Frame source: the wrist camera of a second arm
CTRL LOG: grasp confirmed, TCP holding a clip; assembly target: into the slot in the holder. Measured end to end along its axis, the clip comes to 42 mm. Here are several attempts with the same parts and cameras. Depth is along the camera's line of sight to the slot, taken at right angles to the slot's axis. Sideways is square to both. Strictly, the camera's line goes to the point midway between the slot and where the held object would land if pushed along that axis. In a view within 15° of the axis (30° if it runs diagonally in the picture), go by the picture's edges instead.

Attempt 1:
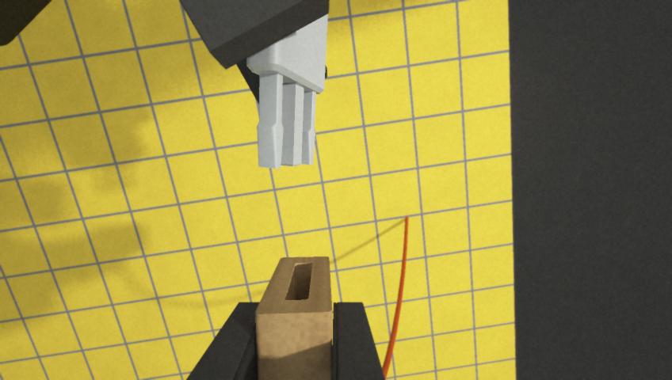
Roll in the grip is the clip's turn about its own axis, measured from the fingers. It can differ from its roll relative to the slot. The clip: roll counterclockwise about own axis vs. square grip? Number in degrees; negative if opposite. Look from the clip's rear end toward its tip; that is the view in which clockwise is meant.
-22
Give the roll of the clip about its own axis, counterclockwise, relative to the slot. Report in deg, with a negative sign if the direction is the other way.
-23
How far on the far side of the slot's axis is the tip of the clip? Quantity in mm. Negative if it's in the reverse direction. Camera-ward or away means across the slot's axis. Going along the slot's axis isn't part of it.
+3
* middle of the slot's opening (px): [300, 278]

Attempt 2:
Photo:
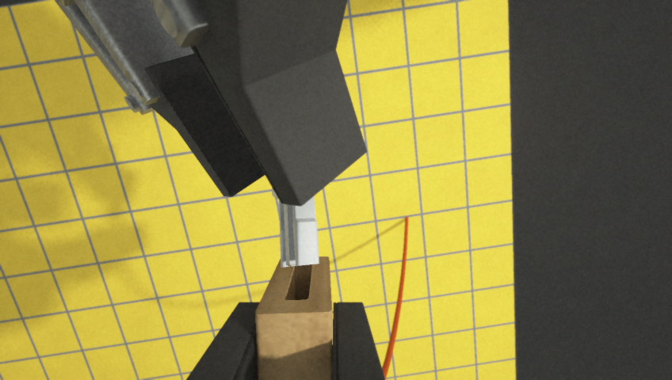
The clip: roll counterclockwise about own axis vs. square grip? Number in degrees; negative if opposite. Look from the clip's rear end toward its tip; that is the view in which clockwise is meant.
-21
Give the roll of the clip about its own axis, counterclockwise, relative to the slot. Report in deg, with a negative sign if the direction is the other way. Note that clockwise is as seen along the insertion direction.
+20
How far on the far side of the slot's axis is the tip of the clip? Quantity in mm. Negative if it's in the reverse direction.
-3
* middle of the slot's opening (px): [300, 278]

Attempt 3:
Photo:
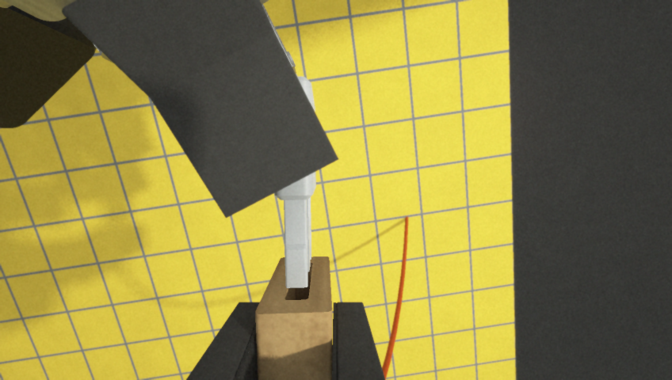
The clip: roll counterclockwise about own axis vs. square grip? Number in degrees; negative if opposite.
0
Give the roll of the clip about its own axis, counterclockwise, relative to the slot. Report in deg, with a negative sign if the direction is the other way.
0
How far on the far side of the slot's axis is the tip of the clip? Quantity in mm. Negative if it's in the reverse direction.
0
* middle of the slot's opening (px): [300, 278]

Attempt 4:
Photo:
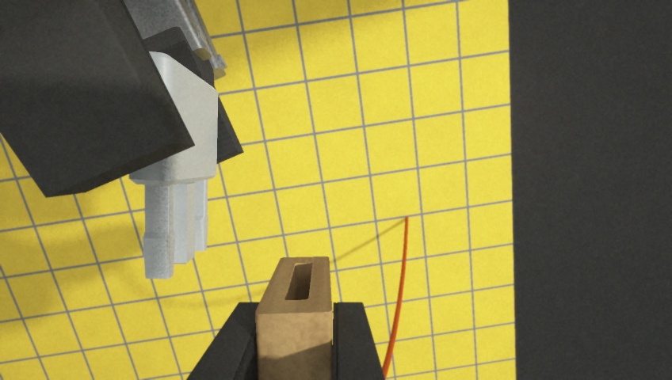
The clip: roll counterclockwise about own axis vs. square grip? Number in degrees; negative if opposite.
0
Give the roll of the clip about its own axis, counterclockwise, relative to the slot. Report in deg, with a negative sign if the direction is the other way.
+1
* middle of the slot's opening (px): [300, 278]

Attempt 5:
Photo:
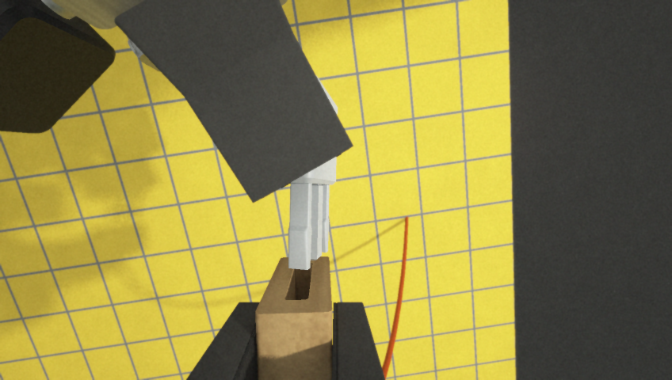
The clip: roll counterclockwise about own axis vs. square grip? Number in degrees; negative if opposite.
-15
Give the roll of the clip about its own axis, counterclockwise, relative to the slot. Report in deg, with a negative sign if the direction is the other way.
-15
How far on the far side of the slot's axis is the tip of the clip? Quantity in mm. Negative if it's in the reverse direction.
+2
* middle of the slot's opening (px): [300, 278]

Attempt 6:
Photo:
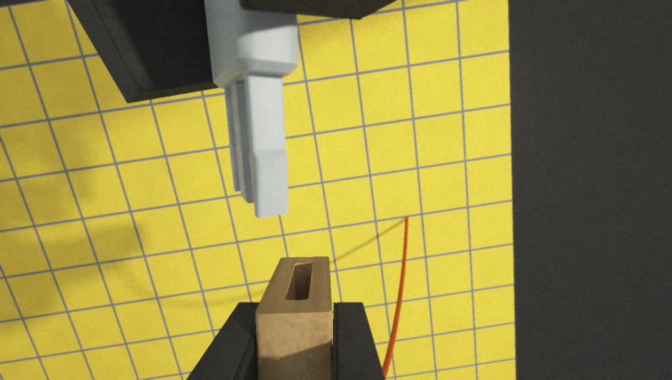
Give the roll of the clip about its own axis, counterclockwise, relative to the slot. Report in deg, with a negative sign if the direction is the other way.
+28
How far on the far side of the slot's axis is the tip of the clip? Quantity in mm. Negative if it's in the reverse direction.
-16
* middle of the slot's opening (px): [300, 278]

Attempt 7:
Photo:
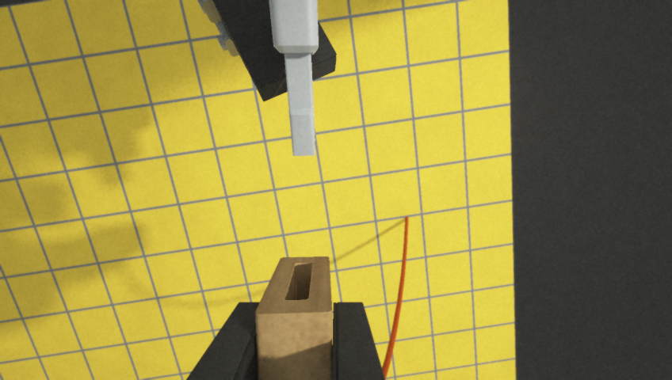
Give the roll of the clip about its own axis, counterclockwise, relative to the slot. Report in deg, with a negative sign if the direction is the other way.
+1
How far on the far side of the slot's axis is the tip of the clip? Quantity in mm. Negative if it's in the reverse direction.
+1
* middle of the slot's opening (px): [300, 278]
